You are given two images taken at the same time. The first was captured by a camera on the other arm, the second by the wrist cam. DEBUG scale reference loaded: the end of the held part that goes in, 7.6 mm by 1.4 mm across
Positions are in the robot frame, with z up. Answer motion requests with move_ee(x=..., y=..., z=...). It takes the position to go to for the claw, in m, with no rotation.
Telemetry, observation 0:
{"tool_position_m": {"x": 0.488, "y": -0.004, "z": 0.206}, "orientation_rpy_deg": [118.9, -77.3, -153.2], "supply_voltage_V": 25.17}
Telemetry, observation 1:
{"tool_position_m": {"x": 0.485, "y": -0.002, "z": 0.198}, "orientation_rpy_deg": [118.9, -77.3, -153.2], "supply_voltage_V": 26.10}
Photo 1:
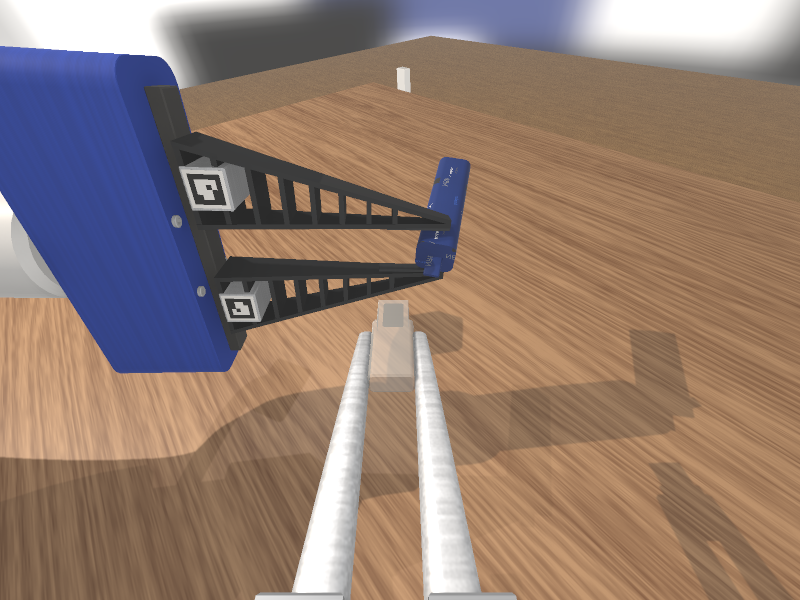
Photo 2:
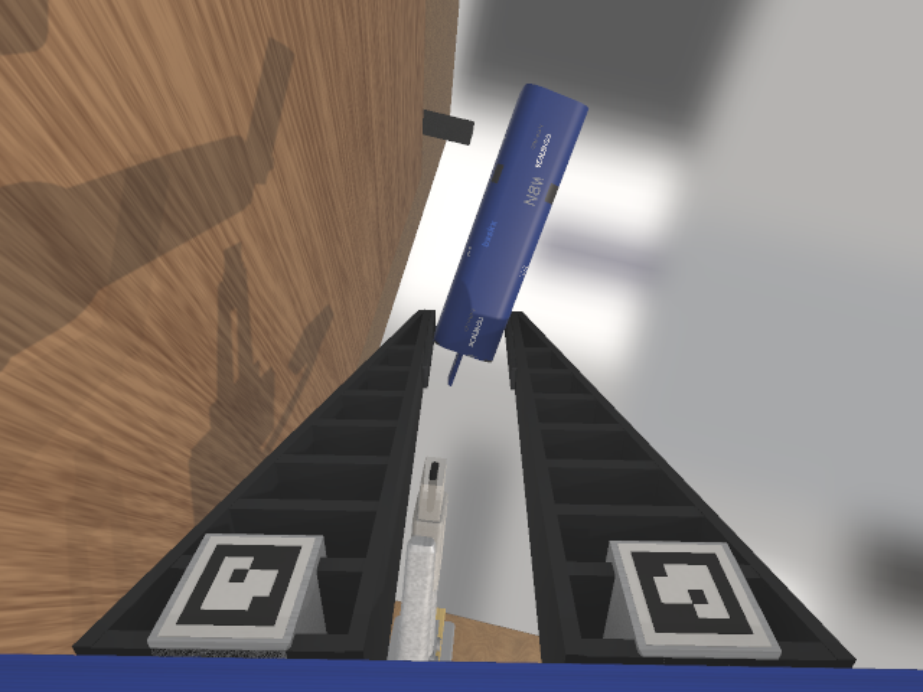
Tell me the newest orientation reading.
[118.9, -77.3, -153.2]
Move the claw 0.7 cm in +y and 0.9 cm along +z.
move_ee(x=0.485, y=0.005, z=0.207)
